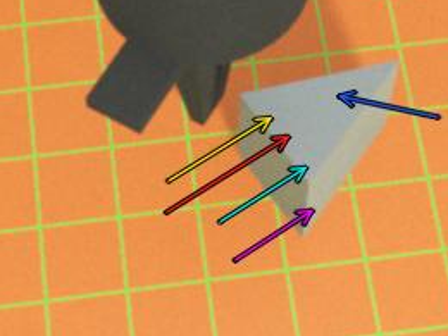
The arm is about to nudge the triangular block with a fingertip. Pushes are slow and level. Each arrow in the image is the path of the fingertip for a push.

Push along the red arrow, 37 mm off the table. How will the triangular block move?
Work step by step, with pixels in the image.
The push goes from (166, 212) to (288, 136).
In the image, it goes mostly right.
The center of mass is at (312, 142). Projected to the push's height, it's at (315, 119).
The push's line passes through the center of mass.
Pushing right, through the center of mass, slides it with almost no turn.
Answer: It slides along with almost no turn.
